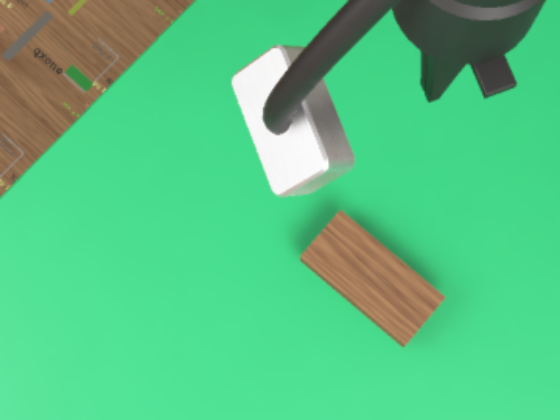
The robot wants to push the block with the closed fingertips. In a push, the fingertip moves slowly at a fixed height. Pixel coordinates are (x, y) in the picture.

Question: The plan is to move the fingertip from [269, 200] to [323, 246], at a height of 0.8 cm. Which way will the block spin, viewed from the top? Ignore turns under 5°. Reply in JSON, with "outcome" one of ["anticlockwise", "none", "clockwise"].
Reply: {"outcome": "none"}
